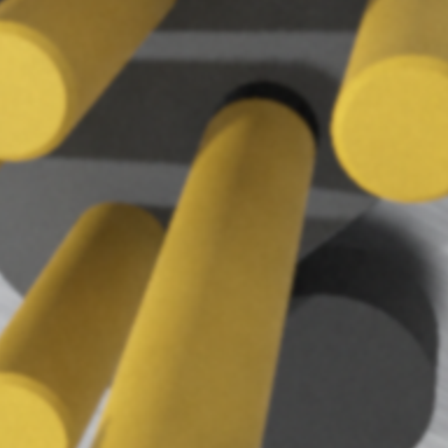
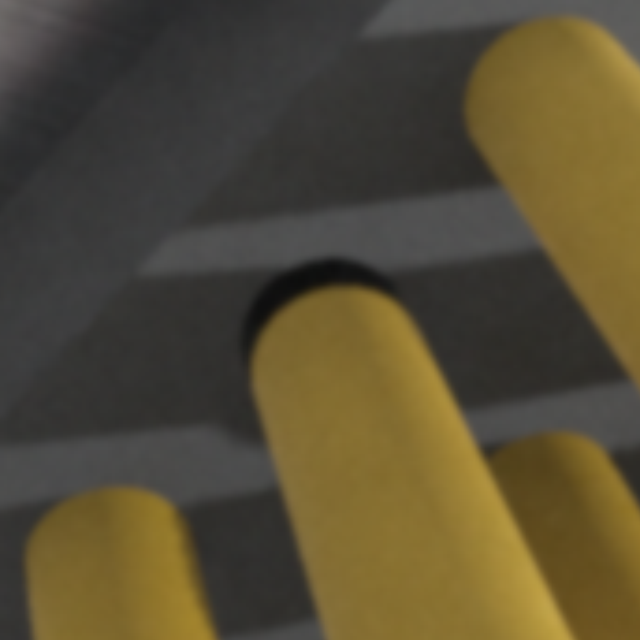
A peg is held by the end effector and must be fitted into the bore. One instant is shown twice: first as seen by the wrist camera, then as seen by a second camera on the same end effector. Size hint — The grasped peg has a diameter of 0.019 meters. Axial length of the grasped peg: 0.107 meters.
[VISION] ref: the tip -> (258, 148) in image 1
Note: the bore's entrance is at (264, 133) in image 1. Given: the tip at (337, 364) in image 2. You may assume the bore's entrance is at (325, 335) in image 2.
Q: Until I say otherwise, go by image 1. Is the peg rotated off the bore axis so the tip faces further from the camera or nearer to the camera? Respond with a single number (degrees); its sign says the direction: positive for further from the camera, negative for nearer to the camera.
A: -4
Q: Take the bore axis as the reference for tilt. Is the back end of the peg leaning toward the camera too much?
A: No
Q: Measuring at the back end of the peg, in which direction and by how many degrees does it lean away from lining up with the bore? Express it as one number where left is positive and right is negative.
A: -4°
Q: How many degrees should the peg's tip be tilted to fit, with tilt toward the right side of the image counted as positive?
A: 4°
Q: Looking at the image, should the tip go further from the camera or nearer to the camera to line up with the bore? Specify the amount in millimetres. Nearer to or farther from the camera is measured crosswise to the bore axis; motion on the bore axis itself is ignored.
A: 0.0 mm
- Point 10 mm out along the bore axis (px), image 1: (256, 153)
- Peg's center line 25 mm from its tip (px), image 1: (239, 217)
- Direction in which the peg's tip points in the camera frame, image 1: [0.22, -0.44, 0.87]
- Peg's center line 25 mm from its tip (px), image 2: (376, 464)
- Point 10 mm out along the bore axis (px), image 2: (343, 376)
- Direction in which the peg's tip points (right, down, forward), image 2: [-0.22, -0.36, 0.91]
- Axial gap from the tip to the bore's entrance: 7.3 mm
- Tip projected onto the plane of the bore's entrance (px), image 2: (325, 334)
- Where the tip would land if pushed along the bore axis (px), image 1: (265, 133)
